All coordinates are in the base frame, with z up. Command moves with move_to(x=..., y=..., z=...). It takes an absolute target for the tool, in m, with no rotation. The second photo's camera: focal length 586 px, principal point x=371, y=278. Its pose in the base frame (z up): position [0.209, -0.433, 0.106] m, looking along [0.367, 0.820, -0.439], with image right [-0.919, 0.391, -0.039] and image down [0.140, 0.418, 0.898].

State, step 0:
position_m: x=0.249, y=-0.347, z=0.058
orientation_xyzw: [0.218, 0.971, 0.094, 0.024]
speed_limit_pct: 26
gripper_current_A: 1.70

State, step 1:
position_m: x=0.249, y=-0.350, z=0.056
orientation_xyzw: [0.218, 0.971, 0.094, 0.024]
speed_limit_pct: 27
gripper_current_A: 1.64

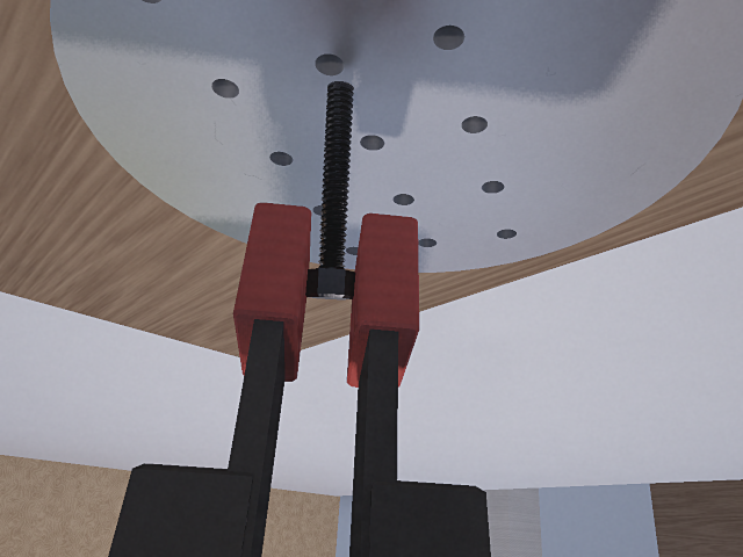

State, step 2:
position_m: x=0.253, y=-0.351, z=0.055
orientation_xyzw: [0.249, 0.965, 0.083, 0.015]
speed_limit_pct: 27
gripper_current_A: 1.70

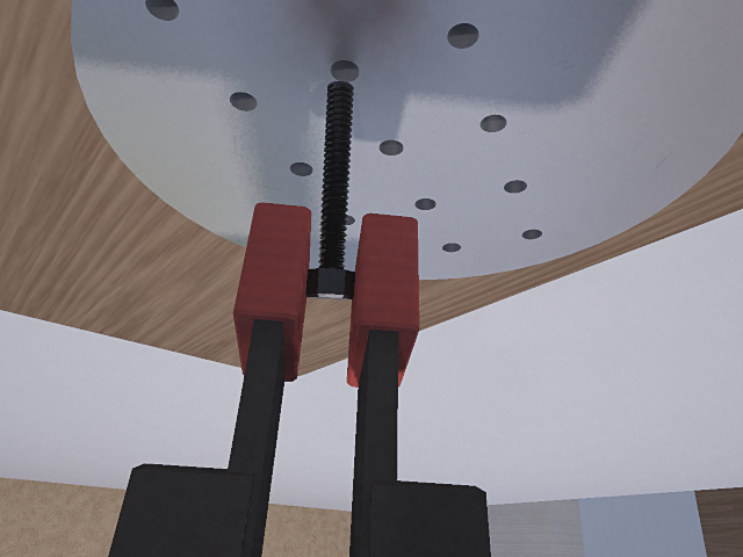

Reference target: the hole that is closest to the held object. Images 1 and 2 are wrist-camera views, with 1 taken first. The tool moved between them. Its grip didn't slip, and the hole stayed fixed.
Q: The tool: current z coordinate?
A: 0.055 m
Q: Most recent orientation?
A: [0.249, 0.965, 0.083, 0.015]
